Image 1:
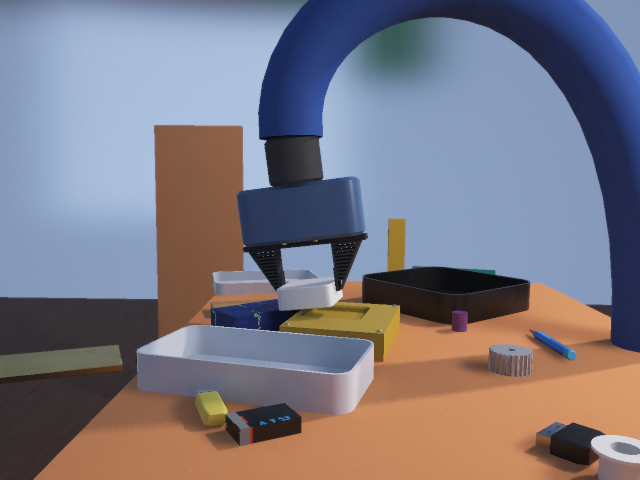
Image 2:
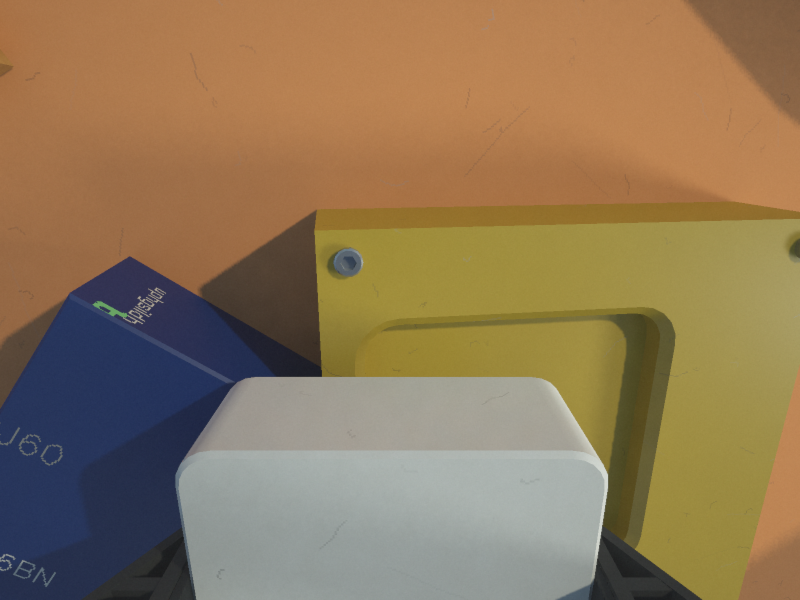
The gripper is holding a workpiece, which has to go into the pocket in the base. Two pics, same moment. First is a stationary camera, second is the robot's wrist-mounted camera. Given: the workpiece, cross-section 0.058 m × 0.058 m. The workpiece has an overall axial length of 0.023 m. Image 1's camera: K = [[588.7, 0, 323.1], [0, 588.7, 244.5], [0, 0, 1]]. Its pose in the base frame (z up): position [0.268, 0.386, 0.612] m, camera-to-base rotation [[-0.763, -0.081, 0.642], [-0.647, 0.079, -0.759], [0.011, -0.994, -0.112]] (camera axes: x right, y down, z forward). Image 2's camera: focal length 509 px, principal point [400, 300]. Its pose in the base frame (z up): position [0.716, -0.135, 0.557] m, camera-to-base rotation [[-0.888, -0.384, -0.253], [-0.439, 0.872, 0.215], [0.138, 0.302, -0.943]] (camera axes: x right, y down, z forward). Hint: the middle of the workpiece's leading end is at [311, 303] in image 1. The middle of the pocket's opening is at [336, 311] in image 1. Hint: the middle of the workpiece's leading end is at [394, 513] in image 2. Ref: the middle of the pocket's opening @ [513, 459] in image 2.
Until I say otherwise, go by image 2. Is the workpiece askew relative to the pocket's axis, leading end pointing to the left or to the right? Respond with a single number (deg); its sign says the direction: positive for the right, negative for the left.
+7.6
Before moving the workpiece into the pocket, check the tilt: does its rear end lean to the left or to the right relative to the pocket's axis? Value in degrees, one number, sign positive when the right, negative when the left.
-7.6
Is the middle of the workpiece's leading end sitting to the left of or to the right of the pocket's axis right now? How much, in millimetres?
26.0 mm left
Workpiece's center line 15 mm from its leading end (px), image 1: [310, 289]
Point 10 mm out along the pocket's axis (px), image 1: [336, 302]
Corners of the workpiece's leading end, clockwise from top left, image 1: [278, 311], [294, 300], [343, 296], [331, 307]
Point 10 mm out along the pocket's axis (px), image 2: [531, 490]
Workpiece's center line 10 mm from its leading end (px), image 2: [393, 555]
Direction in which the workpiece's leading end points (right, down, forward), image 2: [0.00, -0.31, 0.95]
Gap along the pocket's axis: 7.7 mm
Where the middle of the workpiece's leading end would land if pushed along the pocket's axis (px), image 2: [389, 487]
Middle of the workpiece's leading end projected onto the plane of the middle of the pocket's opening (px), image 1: [311, 310]
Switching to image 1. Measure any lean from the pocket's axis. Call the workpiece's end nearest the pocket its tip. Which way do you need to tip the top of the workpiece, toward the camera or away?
toward
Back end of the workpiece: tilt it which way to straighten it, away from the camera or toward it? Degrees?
Toward the camera, 1.7°
